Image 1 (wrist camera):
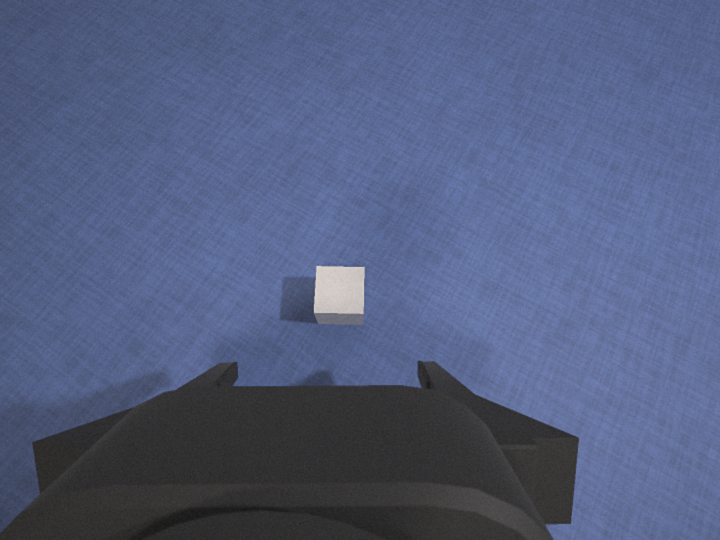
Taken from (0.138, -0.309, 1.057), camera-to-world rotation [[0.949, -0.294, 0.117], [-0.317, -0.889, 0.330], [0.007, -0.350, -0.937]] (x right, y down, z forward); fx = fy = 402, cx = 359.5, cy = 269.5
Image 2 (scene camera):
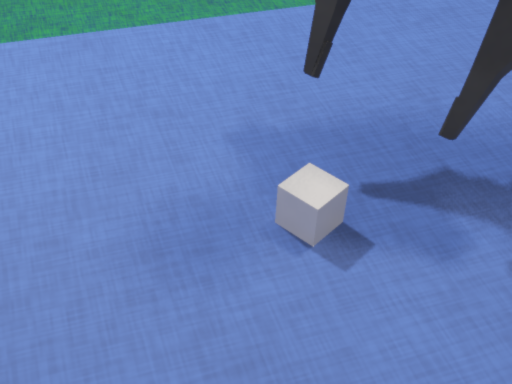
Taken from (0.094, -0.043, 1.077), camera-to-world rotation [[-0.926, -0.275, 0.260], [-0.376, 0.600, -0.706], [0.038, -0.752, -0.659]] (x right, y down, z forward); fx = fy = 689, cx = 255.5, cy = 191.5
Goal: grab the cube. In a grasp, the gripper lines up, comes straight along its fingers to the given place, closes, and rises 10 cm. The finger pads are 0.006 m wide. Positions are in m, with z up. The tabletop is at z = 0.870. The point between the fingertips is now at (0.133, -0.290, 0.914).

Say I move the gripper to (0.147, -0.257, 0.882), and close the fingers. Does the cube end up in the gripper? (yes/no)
yes

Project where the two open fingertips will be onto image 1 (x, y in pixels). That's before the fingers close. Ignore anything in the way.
(272, 297) and (409, 296)

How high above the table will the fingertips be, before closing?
0.012 m
